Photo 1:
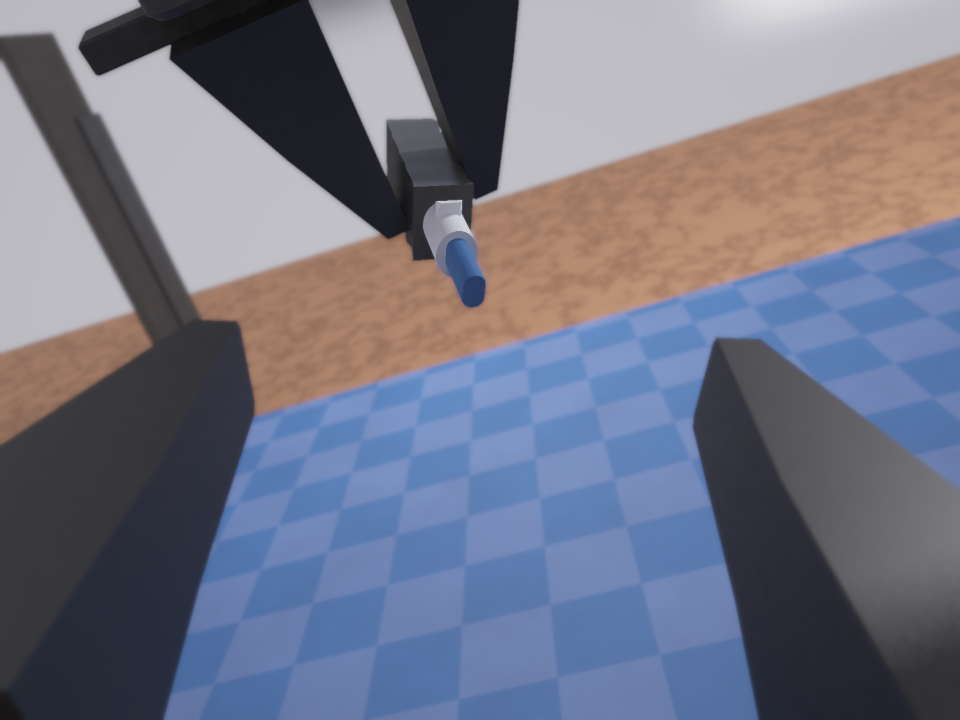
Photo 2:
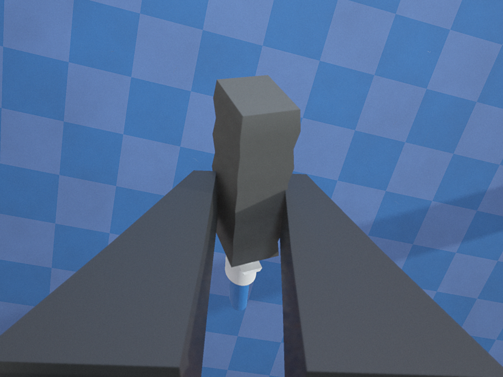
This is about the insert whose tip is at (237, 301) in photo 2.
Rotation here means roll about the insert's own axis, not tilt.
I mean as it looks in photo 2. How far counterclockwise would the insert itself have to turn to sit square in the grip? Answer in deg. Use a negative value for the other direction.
-22
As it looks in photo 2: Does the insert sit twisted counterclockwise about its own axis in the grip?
yes
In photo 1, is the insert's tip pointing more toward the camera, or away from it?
toward
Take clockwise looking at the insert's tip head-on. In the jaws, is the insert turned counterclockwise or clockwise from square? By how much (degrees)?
clockwise, 22 deg
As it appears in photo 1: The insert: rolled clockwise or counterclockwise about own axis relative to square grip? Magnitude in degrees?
clockwise, 22 deg
